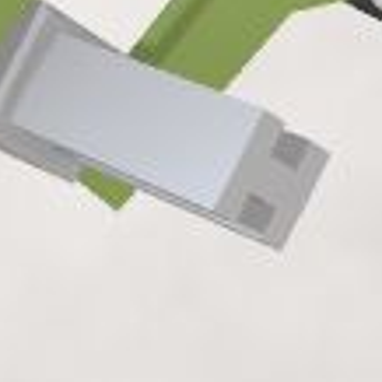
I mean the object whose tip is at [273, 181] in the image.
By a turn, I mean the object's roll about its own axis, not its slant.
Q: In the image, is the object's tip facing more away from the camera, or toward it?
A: toward
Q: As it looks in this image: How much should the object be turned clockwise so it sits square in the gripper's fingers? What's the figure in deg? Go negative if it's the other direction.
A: 8
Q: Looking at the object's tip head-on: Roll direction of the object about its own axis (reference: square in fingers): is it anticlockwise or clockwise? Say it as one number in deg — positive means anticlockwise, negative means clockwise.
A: 8
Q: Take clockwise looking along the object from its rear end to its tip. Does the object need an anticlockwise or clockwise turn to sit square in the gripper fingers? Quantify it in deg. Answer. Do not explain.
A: anticlockwise, 8°
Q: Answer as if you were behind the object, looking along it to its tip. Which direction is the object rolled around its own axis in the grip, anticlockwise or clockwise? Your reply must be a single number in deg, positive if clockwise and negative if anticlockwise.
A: 8
